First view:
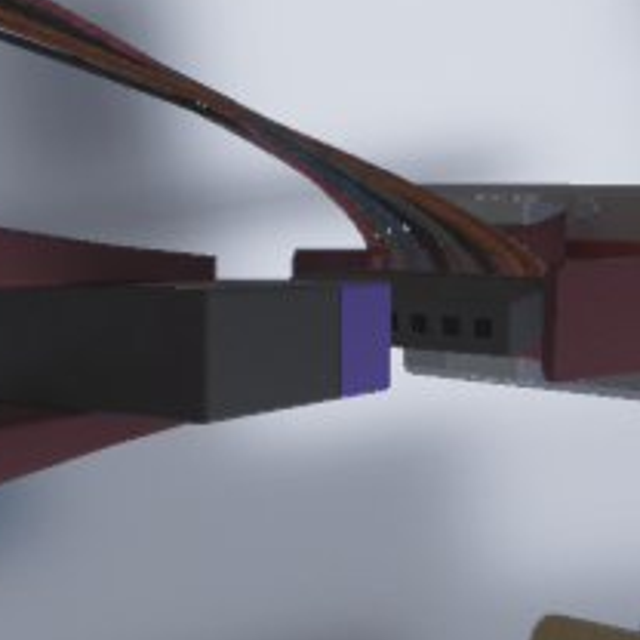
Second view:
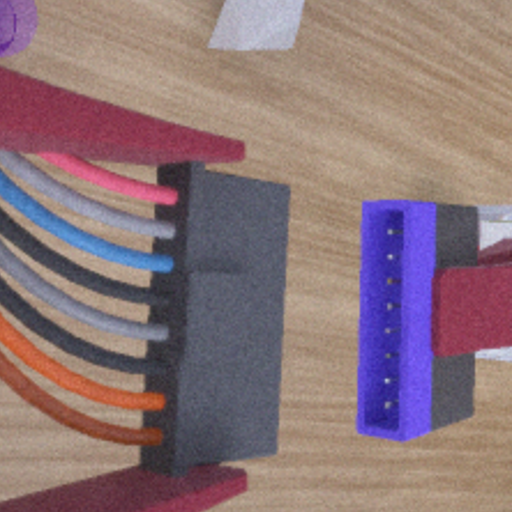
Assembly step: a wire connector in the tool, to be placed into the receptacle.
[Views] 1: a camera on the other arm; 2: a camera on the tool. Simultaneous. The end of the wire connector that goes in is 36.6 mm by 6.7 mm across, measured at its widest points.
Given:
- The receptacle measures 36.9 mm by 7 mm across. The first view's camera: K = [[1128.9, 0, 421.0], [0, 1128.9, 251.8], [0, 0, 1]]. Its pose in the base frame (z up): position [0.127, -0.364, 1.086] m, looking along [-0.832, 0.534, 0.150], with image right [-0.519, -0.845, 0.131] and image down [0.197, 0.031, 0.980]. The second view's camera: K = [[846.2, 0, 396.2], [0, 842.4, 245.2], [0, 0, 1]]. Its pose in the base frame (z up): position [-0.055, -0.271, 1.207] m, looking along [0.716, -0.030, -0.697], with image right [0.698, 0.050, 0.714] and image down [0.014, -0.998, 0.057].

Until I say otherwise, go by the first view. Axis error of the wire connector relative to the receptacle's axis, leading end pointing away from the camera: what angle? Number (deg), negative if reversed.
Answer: -3.7

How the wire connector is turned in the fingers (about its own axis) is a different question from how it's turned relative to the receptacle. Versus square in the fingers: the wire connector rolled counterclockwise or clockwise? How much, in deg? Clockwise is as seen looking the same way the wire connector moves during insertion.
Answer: Counterclockwise, 0.3°

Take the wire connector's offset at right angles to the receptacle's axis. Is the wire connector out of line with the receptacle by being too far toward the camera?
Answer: No

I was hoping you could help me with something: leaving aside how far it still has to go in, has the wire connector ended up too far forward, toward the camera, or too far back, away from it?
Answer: back

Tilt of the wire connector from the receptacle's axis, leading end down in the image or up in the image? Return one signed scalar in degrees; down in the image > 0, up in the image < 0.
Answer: 8.1

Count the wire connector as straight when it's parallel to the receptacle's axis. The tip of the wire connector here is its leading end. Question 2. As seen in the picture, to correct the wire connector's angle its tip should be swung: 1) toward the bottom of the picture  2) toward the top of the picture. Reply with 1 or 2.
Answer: 2

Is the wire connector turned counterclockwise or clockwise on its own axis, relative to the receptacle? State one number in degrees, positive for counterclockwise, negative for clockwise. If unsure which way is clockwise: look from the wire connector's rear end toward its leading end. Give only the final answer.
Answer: 2.3

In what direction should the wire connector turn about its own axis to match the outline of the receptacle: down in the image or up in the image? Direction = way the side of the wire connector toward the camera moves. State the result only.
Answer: Up
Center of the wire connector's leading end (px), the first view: [374, 320]
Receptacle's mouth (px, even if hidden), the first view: [225, 328]
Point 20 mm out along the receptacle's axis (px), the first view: [343, 318]
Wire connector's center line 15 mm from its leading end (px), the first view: [430, 299]
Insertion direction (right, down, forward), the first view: [-0.53, 0.00, -0.85]
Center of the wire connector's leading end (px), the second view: [268, 317]
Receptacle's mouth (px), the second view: [383, 319]
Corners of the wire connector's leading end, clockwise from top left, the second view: [259, 187], [292, 184], [278, 456], [246, 449]
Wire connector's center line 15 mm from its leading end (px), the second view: [176, 315]
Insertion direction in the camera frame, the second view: [0.54, 0.00, 0.84]
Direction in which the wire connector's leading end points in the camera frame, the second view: [0.65, 0.08, 0.76]
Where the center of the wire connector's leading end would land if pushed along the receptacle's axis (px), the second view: [388, 305]
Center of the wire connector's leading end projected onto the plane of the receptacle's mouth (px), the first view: [207, 335]

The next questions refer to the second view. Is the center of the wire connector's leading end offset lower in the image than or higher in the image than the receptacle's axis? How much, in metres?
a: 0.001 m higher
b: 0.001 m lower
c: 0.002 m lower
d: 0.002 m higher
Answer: d

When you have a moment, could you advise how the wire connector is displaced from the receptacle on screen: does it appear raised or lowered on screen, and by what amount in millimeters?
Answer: Raised, 2 mm
